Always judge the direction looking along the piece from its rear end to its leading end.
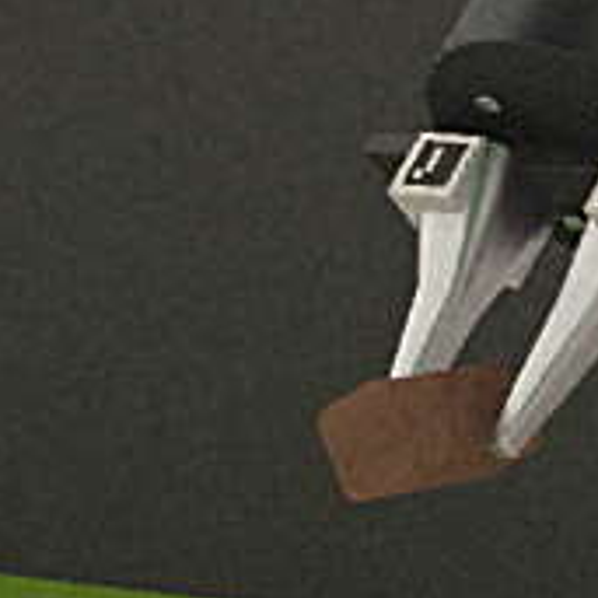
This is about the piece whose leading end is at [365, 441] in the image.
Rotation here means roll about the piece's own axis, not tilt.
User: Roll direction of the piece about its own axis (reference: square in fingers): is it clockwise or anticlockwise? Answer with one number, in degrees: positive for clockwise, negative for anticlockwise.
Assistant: 30
